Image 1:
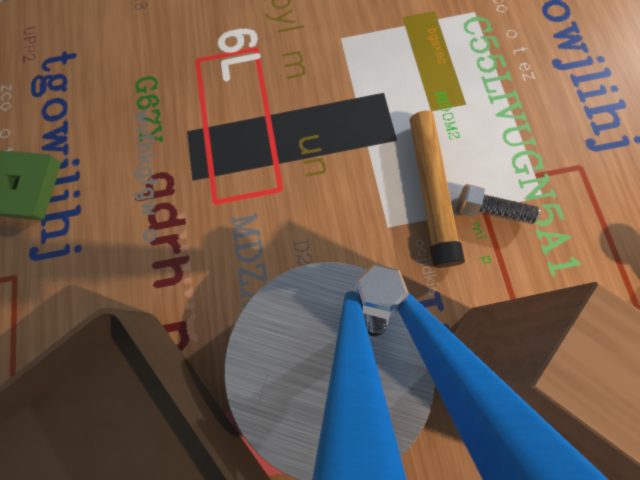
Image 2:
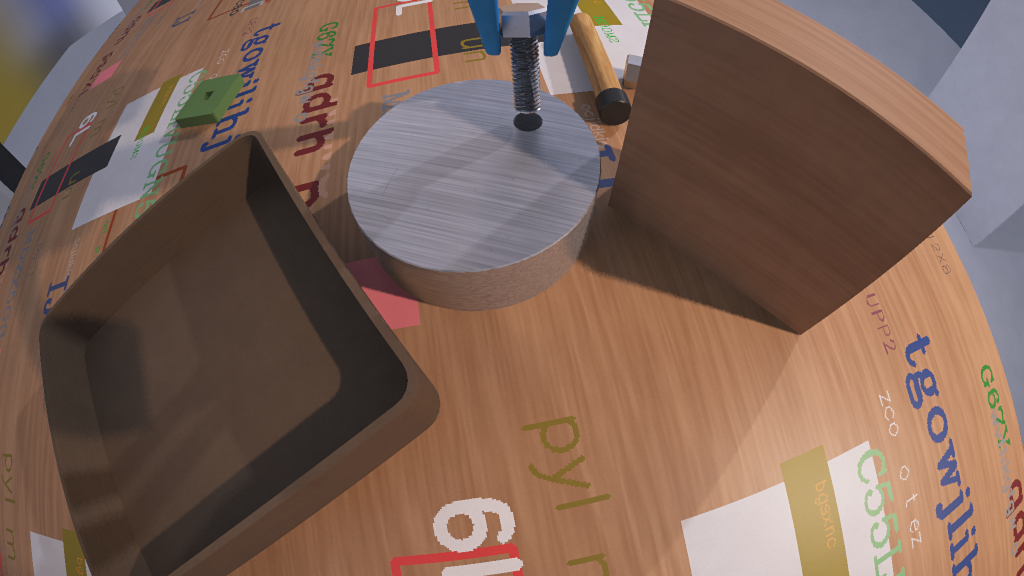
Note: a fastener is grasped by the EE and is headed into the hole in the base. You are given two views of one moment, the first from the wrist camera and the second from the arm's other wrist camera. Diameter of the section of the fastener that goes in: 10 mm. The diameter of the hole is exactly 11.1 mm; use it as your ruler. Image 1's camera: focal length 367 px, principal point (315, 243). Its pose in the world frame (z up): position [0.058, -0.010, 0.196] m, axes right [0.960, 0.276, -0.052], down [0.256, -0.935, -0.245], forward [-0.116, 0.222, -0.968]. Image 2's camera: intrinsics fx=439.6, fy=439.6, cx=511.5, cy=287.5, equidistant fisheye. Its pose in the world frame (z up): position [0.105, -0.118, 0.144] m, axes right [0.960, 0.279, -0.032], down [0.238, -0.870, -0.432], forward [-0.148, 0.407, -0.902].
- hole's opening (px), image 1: (374, 323)
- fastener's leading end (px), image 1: (376, 322)
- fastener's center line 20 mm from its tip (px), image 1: (378, 305)
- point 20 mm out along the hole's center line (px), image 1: (379, 321)
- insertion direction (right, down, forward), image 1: [0.05, 0.25, 0.97]
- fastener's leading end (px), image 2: (527, 108)
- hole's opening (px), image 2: (527, 121)
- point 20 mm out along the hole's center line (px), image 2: (527, 79)
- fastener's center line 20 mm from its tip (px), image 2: (524, 57)
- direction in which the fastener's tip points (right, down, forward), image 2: [0.07, 0.66, 0.75]
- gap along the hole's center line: 6 mm
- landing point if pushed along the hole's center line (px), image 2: (527, 120)
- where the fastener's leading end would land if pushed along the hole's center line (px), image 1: (374, 322)
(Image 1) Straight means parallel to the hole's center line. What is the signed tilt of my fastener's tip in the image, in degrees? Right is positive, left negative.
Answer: 2°
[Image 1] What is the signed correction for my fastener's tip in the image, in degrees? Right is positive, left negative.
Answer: -2°
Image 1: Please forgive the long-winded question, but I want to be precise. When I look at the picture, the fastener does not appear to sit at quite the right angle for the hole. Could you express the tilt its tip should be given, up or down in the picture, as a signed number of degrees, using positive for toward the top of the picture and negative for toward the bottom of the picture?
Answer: +16°
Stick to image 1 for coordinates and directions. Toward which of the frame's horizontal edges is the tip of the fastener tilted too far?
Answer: Toward the bottom edge
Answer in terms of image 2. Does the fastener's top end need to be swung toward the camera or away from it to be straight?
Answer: The top end needs to be swung toward the camera.
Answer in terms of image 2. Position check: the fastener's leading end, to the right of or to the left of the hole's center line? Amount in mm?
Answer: 0 mm
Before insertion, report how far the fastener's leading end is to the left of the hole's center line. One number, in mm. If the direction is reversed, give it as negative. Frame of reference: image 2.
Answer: 0
